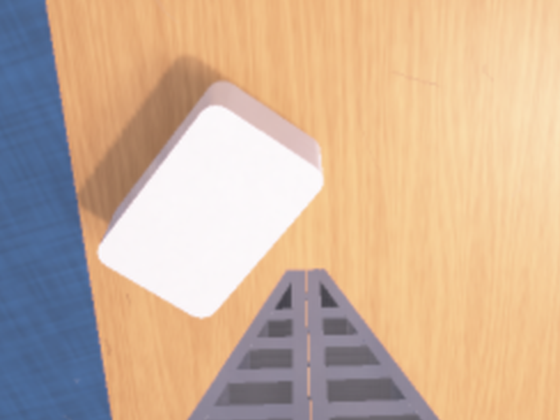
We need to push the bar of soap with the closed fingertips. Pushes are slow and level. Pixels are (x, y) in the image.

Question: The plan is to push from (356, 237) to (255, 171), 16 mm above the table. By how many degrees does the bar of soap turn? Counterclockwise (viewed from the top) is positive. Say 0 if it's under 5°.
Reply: 27

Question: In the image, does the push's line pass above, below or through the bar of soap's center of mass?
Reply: Above it

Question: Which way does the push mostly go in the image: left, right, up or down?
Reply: left
